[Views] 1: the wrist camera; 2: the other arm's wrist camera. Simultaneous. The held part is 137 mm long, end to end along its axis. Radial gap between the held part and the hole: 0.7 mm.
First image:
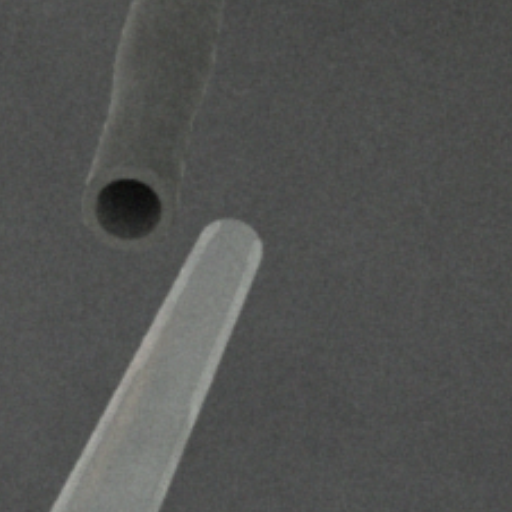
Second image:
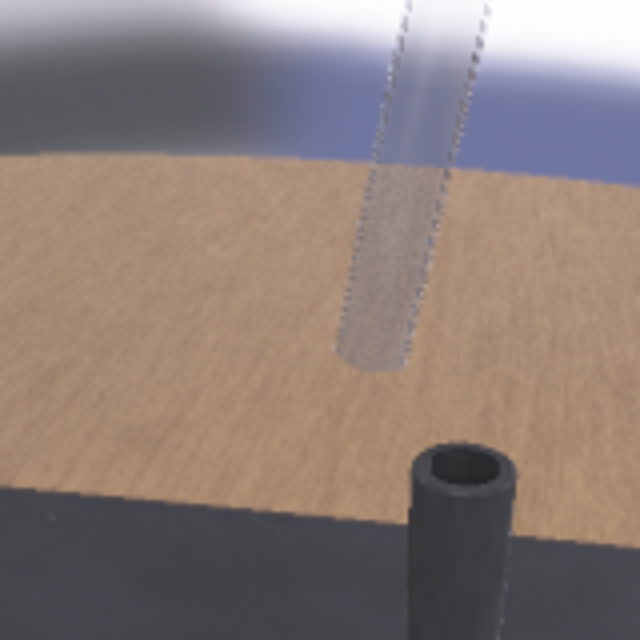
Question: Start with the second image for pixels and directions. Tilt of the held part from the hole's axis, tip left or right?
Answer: Left
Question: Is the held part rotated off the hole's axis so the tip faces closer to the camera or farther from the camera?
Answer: Farther
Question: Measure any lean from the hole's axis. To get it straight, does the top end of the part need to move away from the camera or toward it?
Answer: Away
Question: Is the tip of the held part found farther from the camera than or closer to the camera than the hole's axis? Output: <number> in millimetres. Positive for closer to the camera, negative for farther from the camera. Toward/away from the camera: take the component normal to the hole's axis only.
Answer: 10.3
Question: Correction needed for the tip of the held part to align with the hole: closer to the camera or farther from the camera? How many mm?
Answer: Farther, 10.3 mm
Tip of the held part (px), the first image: (229, 249)
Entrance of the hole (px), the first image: (128, 209)
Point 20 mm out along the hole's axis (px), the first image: (111, 276)
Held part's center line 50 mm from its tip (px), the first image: (146, 425)
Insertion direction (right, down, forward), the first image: [0.17, -0.49, 0.86]
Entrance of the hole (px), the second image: (464, 466)
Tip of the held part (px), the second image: (371, 353)
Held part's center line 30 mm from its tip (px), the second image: (428, 90)
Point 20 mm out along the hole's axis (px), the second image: (476, 319)
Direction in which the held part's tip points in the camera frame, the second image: [-0.21, 0.76, 0.61]
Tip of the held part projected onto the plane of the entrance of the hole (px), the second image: (367, 504)
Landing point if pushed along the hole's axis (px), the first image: (236, 185)
